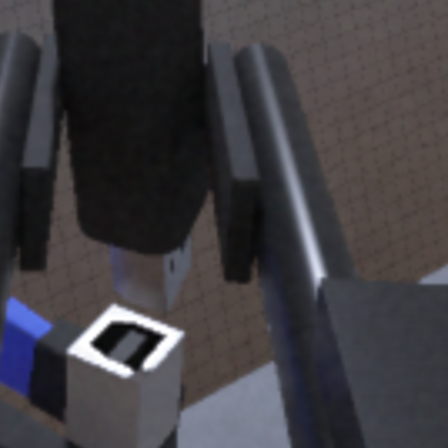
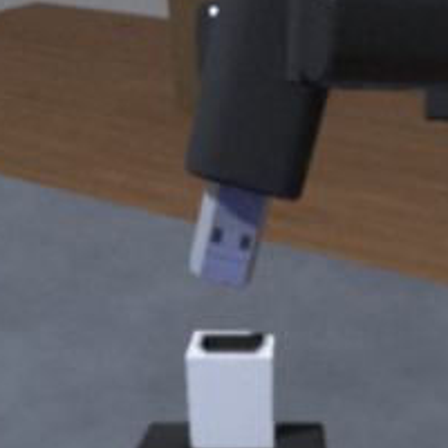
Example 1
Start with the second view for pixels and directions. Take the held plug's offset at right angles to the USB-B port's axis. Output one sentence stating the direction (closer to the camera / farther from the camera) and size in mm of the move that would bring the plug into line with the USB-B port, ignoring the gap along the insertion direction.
Move it 2.4 mm closer to the camera.

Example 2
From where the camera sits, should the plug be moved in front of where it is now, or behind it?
in front

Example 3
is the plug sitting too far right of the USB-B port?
no

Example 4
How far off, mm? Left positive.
1.2 mm

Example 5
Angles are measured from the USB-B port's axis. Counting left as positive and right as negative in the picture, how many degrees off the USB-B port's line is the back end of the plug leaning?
-15°

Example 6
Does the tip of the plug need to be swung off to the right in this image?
Yes.
